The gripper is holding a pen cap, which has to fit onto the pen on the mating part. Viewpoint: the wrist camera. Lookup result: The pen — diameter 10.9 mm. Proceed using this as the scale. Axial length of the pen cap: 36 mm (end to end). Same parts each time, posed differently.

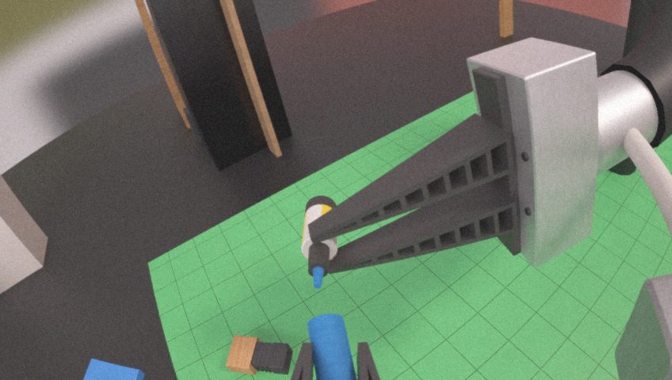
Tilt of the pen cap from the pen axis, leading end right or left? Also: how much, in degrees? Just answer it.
left, 11°

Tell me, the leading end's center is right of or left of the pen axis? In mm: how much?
right, 3.9 mm

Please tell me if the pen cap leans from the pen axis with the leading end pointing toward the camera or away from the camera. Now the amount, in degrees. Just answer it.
toward, 13°

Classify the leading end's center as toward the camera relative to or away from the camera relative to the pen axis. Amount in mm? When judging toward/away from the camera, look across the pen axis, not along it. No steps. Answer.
toward, 0.3 mm

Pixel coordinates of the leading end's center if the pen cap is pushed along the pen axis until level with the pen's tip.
(326, 286)

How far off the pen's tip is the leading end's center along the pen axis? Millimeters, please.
20.5 mm

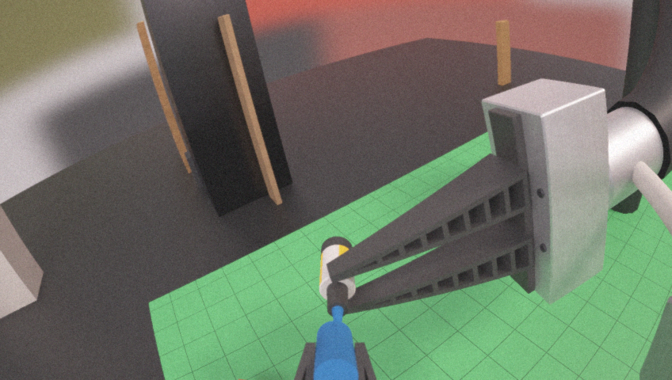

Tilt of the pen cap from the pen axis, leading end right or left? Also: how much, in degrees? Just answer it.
left, 1°

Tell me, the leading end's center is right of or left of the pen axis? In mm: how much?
left, 1.5 mm

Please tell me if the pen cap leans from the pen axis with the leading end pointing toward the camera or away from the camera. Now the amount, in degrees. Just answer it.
away, 23°

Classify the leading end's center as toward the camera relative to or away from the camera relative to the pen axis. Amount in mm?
away, 0.8 mm

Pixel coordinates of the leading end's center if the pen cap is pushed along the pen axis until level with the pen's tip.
(334, 326)

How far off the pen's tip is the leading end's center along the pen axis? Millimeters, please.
6.1 mm

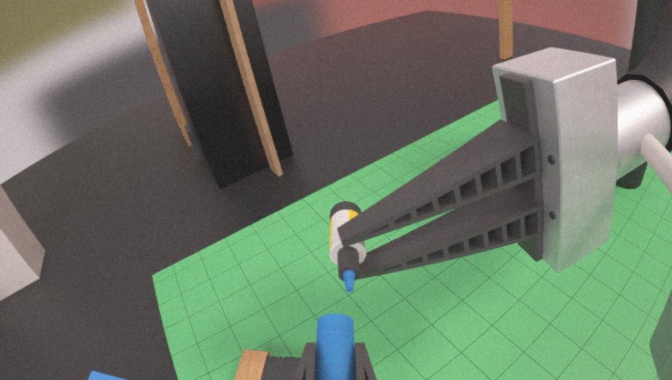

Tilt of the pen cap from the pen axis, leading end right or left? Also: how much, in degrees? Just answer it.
right, 1°

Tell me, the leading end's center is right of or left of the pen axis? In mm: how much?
left, 6.6 mm

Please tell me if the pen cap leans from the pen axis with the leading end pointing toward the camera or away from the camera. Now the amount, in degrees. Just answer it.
toward, 17°

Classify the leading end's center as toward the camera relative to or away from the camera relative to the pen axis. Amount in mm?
away, 3.3 mm

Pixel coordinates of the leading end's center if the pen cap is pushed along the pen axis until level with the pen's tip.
(335, 295)

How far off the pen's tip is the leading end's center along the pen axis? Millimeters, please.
15.3 mm

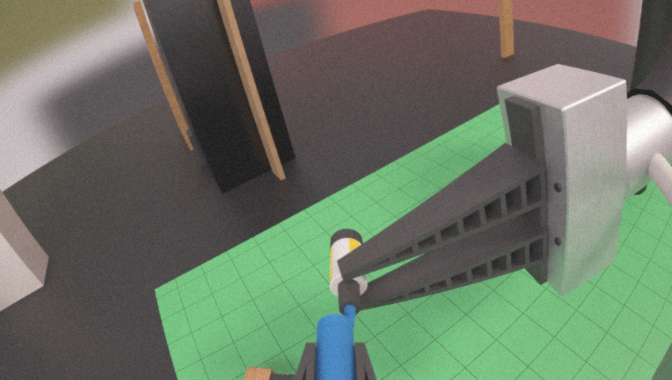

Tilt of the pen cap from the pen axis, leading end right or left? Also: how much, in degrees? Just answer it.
0°

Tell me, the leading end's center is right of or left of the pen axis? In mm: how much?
left, 6.6 mm

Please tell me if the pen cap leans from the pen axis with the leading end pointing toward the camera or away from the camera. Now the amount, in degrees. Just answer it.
0°

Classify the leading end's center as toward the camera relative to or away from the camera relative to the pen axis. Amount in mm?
toward, 3.6 mm

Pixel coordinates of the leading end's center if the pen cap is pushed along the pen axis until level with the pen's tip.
(335, 320)

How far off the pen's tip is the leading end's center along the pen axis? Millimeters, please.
2.5 mm

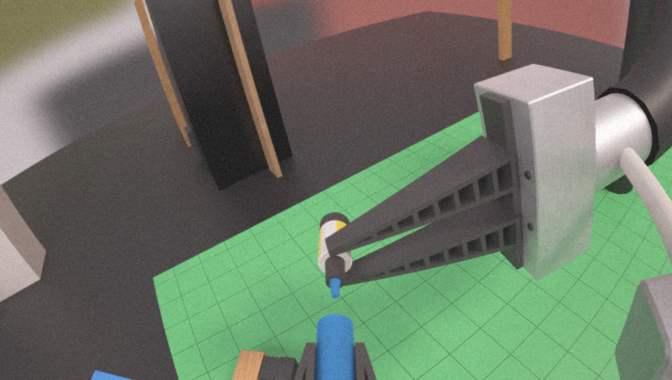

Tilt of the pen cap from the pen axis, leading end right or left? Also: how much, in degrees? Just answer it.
0°

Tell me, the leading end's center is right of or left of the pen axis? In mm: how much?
left, 0.1 mm

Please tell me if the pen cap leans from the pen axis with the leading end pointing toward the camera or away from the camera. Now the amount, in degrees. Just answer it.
0°

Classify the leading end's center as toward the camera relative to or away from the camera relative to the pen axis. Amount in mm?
toward, 5.1 mm

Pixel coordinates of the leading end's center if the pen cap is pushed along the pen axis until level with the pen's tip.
(334, 288)

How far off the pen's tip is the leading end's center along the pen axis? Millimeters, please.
22.9 mm

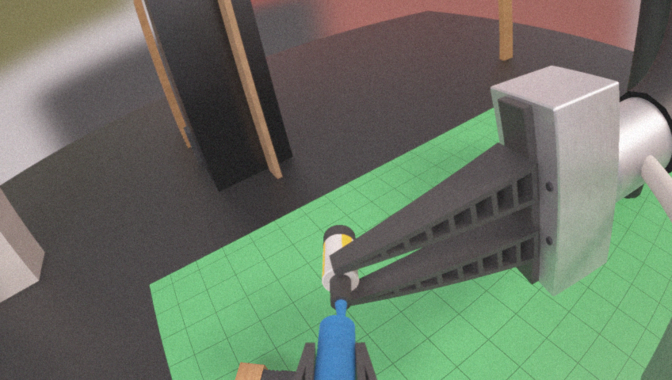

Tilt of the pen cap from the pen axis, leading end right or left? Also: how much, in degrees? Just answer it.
right, 2°

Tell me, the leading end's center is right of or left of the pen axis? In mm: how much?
left, 1.8 mm

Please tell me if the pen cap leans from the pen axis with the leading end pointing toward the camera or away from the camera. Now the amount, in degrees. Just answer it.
away, 5°

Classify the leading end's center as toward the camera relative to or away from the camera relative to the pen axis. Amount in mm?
toward, 1.6 mm

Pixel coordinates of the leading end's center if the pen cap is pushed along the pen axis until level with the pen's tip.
(337, 317)

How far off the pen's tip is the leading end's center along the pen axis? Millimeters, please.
5.5 mm

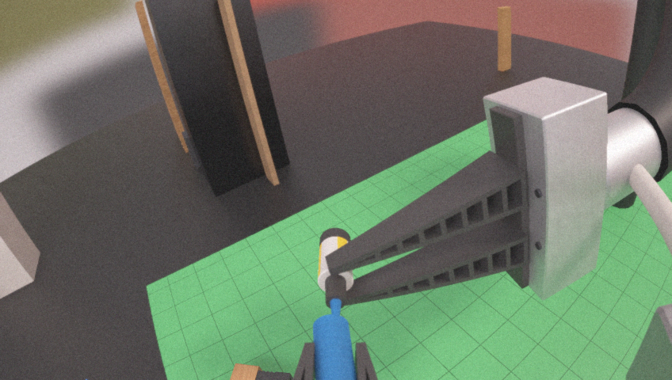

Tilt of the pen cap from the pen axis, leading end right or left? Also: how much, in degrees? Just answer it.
left, 4°

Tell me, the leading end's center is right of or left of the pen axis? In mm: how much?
left, 2.2 mm

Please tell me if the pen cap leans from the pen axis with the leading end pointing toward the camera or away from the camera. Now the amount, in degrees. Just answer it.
0°

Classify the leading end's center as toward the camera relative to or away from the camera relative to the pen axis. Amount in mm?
toward, 6.1 mm

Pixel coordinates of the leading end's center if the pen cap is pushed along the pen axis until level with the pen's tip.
(330, 308)

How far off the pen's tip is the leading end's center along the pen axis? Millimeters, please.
10.4 mm

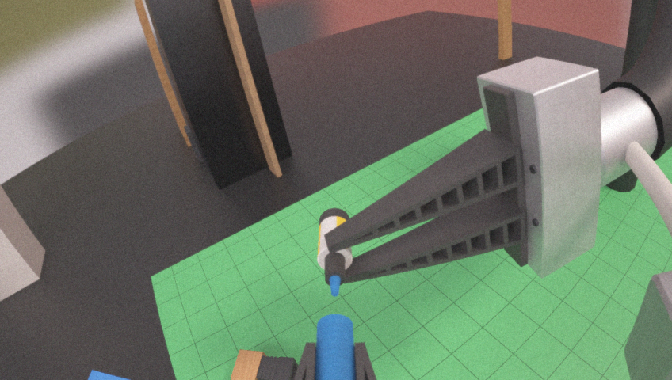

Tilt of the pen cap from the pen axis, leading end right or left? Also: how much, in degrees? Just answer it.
0°

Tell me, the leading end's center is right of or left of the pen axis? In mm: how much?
0.0 mm

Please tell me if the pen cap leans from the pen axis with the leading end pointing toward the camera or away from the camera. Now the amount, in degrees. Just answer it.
0°

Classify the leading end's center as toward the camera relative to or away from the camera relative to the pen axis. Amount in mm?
0.0 mm

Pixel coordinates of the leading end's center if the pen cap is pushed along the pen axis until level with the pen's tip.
(334, 294)

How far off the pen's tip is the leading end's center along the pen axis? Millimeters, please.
19.3 mm
